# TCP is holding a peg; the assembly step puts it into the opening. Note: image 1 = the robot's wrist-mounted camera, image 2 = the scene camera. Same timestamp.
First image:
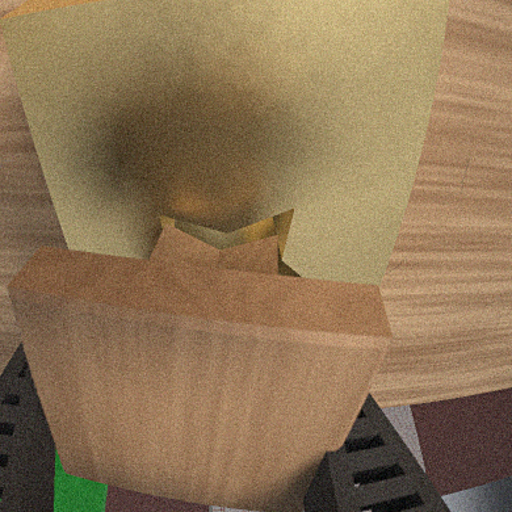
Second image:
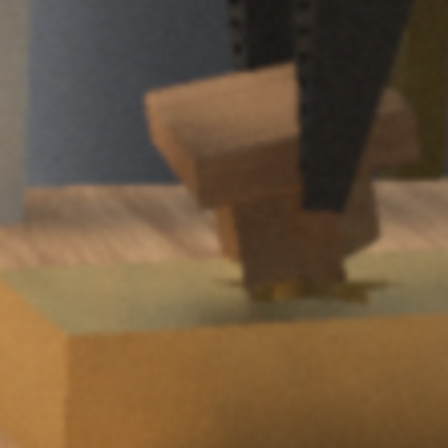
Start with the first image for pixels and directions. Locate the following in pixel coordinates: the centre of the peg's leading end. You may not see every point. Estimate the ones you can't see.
(217, 287)
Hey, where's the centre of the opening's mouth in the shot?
(227, 275)
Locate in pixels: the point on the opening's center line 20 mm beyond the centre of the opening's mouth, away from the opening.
(232, 348)
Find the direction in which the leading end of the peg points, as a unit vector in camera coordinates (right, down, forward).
[0.24, -0.47, 0.85]
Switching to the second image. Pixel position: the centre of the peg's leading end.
(300, 262)
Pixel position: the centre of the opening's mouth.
(309, 287)
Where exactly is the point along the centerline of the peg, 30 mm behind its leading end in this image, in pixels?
(281, 137)
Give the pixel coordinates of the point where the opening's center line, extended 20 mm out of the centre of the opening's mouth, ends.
(311, 199)
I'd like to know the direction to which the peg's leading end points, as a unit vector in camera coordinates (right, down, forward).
[0.08, 0.94, 0.33]
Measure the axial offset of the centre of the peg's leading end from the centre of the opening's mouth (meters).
0.0063 m
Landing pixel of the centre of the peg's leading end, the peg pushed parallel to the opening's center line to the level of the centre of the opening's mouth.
(299, 290)
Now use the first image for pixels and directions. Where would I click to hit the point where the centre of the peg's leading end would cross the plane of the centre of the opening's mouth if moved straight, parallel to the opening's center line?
(216, 266)
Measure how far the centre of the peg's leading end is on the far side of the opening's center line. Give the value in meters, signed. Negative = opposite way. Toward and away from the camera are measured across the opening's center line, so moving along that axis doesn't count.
-0.0031
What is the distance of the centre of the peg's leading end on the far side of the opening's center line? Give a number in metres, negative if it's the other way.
-0.0031
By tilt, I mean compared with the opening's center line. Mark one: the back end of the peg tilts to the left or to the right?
left
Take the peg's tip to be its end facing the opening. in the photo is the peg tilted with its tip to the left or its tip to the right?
right
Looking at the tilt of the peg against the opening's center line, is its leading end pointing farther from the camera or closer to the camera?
Farther
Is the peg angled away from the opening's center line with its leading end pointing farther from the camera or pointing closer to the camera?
Farther
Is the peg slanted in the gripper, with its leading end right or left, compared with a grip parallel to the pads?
Right
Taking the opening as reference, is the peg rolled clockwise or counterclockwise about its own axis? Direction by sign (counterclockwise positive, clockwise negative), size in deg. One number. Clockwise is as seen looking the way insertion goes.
-4
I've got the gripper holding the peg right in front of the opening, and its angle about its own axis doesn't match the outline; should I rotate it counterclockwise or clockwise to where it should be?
Rotate it 4° counterclockwise.
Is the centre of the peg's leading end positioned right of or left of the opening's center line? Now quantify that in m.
Left, 0.0024 m
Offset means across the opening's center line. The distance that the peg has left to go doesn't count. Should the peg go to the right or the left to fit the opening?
It should go to the right.
